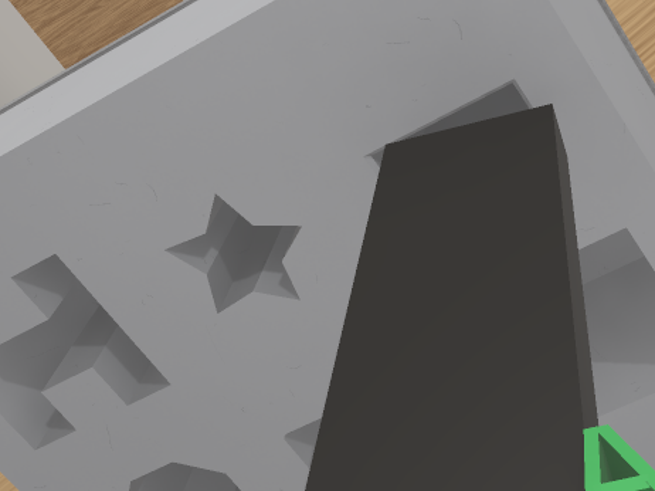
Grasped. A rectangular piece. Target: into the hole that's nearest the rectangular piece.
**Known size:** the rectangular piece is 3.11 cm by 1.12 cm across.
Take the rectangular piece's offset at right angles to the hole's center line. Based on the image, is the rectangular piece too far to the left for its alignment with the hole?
No
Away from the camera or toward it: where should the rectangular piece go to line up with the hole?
Away from it
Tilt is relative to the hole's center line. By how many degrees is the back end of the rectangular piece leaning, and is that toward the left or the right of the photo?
2.7°, toward the right.
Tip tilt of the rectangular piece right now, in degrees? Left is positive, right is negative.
+2.7°
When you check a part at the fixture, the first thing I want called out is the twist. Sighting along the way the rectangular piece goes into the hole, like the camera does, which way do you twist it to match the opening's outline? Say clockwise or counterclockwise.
counterclockwise
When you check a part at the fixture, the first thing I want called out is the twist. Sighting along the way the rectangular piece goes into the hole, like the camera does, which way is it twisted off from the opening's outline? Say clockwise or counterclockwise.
clockwise
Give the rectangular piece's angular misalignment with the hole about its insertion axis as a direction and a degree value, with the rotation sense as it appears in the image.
clockwise 15.5 deg
